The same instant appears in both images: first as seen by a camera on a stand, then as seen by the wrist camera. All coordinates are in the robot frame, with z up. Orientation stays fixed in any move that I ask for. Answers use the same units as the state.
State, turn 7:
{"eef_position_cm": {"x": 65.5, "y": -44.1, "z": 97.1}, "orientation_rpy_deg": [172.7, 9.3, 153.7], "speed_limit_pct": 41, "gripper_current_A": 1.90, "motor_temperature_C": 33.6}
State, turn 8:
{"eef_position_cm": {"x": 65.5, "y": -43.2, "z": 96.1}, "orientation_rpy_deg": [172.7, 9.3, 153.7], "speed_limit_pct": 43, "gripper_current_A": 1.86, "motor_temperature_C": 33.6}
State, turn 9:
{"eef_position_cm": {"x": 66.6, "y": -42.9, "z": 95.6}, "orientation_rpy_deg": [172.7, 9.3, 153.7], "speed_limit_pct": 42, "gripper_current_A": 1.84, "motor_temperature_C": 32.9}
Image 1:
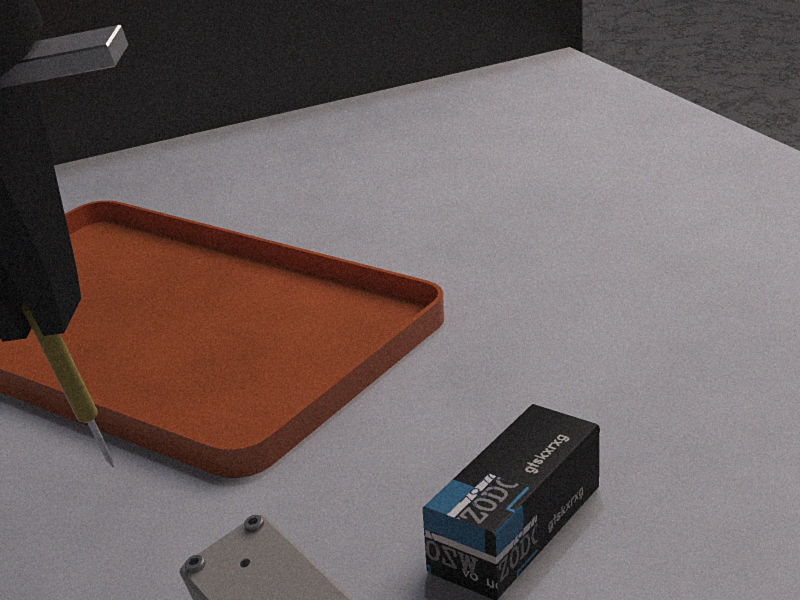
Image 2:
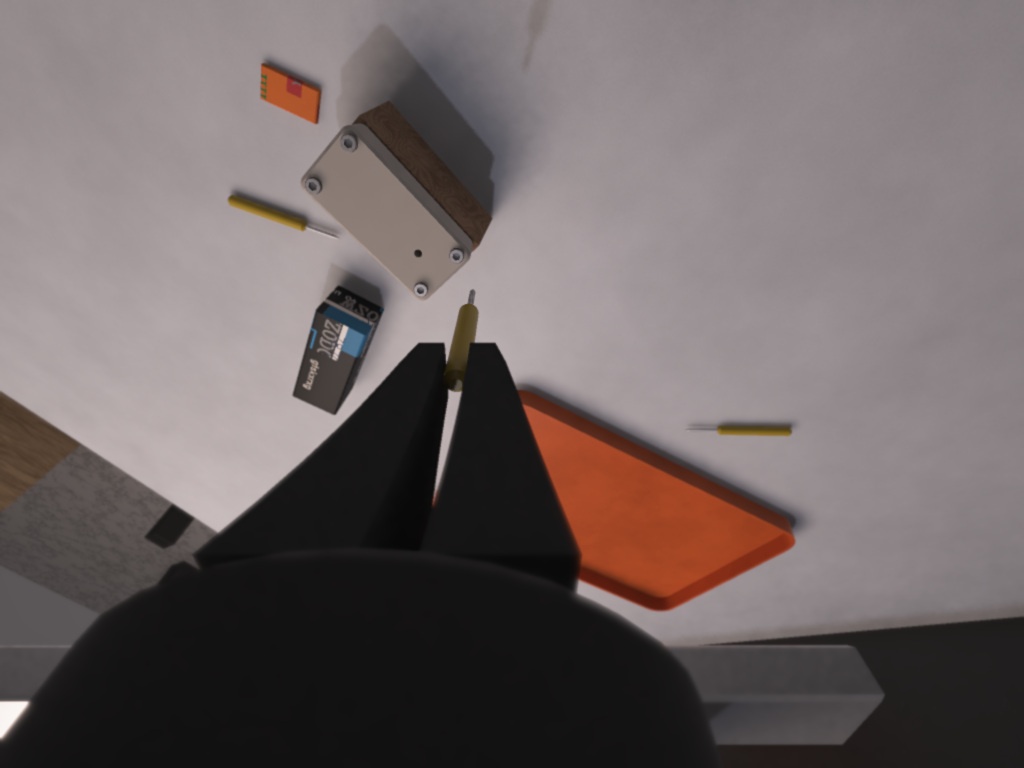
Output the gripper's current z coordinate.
95.6
